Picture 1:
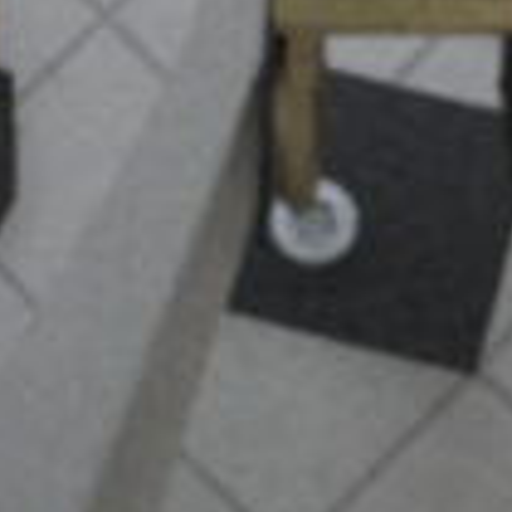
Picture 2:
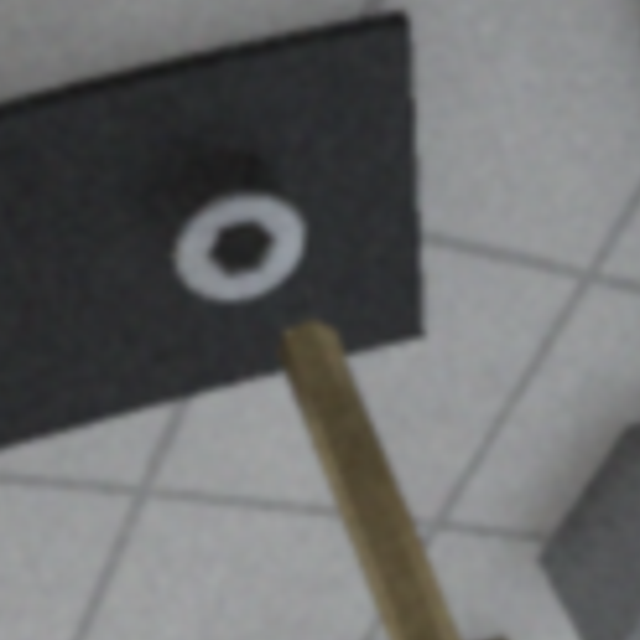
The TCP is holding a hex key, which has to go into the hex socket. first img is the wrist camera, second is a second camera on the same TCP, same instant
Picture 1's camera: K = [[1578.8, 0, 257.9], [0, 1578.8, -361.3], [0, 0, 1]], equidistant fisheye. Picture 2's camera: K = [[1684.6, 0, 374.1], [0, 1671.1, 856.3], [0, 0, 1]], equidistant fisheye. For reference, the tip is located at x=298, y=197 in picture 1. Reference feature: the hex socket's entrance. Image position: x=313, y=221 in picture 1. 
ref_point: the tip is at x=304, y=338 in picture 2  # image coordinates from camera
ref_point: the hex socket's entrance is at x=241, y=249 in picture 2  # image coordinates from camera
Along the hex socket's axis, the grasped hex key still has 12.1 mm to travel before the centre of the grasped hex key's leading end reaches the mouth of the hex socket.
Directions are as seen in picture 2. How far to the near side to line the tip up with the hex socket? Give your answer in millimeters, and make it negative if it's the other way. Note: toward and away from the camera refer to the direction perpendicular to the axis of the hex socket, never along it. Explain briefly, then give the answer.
Tip at x=304, y=338, hex socket at x=241, y=249
Gap along the axis ≈ 12.1 mm
Pushed straight in, it lands at x=265, y=259
Its miss has a component of 19.6 px to the far side
Scale that way ≈ 8.62 px/mm
Offset = 19.6 / 8.62 = 2.3 mm
Answer: 2.3

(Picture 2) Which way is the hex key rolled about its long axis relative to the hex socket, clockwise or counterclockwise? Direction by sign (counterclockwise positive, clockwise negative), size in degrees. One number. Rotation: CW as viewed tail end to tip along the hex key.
14

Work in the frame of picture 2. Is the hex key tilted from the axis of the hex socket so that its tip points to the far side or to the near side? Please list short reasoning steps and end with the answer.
If it were straight, the hex key would be seen about 42° from end-on
It's seen about 55° from end-on
Its tail end leans 55 - 42 = 13° to the far side, so its tip points to the near side
Answer: near side
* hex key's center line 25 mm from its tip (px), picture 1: x=299, y=131
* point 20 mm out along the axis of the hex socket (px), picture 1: x=306, y=210
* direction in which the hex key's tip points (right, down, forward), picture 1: [0.02, 0.61, 0.79]
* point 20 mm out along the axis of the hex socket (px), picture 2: x=305, y=385
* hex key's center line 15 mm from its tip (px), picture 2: x=360, y=478
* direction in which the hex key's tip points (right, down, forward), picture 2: [-0.32, -0.90, 0.31]
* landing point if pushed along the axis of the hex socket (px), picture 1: x=302, y=204
